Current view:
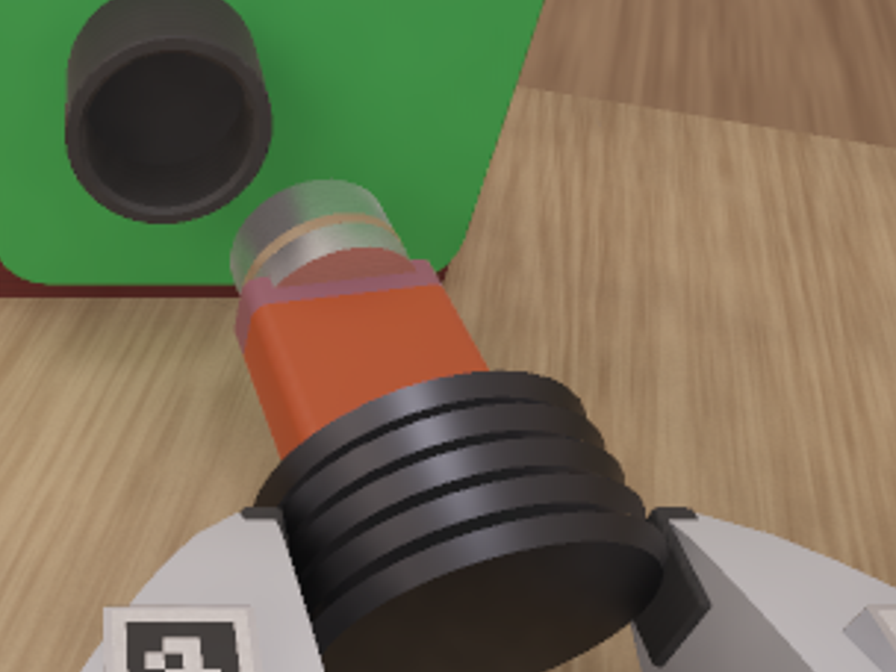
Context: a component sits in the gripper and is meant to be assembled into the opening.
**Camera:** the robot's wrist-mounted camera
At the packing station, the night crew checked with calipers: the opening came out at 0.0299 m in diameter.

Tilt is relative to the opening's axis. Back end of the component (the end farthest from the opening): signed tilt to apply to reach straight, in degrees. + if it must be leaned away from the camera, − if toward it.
-8°
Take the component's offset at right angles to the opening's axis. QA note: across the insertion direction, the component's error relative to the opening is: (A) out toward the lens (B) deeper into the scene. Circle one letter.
B
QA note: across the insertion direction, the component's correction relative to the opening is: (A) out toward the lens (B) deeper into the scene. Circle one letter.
A
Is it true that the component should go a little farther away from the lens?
No
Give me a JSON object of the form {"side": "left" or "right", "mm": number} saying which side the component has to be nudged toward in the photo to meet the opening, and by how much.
{"side": "left", "mm": 20.2}
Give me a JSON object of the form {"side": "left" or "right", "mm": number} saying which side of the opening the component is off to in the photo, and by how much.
{"side": "right", "mm": 20.2}
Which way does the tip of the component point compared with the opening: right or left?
Left
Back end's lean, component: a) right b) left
a
